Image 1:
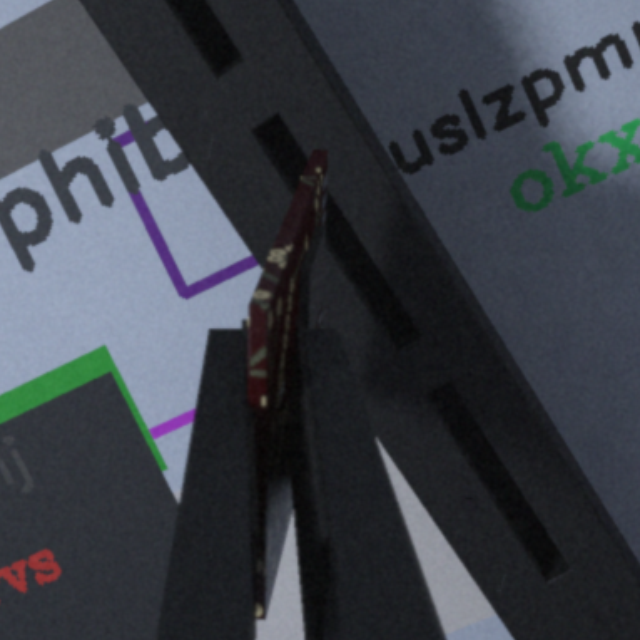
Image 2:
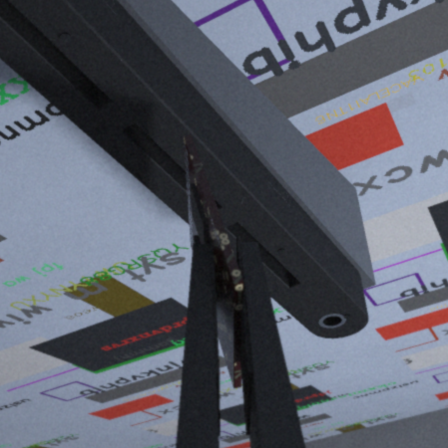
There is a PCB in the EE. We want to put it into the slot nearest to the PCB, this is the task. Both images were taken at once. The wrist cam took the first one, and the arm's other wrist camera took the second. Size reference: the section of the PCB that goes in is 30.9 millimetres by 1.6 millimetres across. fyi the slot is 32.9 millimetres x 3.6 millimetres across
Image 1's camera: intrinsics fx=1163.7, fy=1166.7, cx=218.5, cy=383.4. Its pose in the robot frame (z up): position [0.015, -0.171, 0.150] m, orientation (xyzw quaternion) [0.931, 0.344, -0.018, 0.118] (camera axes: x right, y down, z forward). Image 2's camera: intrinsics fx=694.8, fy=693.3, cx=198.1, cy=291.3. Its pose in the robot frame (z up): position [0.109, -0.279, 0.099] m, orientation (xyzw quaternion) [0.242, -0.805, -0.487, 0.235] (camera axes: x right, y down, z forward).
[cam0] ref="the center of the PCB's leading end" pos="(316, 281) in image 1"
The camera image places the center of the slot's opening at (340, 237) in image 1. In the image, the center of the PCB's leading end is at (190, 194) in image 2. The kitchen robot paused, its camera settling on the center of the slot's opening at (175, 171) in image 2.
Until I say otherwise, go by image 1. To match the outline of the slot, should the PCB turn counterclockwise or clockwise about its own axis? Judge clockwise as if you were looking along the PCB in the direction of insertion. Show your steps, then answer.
Across its leading end, its midline runs from (309, 281) to (323, 282)
Matched to the slot, that would run from (310, 285) to (322, 278)
So it's rolled about 34° clockwise
Answer: Counterclockwise
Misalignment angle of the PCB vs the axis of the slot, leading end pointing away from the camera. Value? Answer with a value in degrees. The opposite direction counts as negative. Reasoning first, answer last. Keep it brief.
Leading end at (316, 281)
30 mm back along its center line: (276, 412)
If it were straight, that would be at (342, 380)
The difference has a component of 14.1 px farther from the camera
At about 10.23 px/mm, that's 14.1 / 10.23 = 1.4 mm
Its rear end leans asin(1.4 / 30) = 3° that way, so its leading end points closer to the camera
Answer: -3
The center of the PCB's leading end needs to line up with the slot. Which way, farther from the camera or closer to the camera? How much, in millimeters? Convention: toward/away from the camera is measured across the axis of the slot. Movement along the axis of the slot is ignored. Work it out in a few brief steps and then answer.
Image 1: leading end at (316, 281), slot at (340, 237)
Image 2: leading end at (190, 194), slot at (175, 171)
Let g be the gap along the axis, d the offset away from image 1's camera, and s the offset to the right in image 1
s ≈ -4.1 mm
In image 1 it looks 3.7 mm out along the axis: 0.27 g + 0.96 d + 0.05 s = 3.7
In image 2 it looks 4.7 mm out along the axis: 0.72 g - 0.65 d + 0.25 s = 4.7
Solving: g = 9.3 mm, d = 1.5 mm
Answer: 1.5 mm closer
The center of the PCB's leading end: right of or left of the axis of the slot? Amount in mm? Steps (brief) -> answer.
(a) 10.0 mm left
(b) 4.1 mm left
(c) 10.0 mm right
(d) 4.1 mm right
Leading end at (316, 281), slot at (340, 237)
Gap along the axis ≈ 9.4 mm
Pushed straight in, it lands at (310, 259)
Its miss has a component of 34.5 px left
Scale that way ≈ 8.36 px/mm
Offset = 34.5 / 8.36 = 4.1 mm
Answer: b
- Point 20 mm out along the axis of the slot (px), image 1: (358, 286)
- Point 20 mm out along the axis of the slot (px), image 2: (175, 240)
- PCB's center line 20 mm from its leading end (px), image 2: (211, 258)
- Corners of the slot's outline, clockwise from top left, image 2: (121, 131), (134, 123), (222, 207), (209, 213)
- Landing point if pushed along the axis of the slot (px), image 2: (189, 162)
